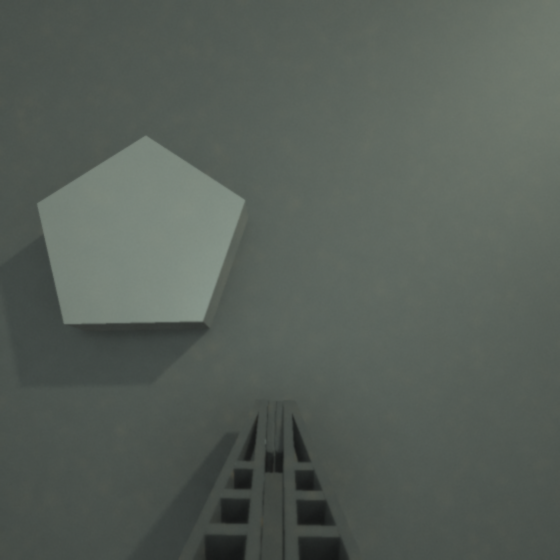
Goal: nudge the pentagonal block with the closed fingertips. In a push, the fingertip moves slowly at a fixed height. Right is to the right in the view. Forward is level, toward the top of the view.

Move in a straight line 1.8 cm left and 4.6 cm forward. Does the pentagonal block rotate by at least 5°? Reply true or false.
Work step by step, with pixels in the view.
The push goes from (275, 410) to (216, 252).
In the view, it goes mostly up.
The center of mass is at (146, 241).
The push's line passes right of the center of mass.
Pushing up, right of the center of mass, turns it counterclockwise.
Answer: true

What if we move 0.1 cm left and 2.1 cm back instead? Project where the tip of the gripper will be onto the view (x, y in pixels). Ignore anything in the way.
(269, 495)

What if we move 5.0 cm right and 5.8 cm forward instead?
(437, 215)

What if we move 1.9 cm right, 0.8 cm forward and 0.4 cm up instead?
(345, 379)

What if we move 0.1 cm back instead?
(277, 413)
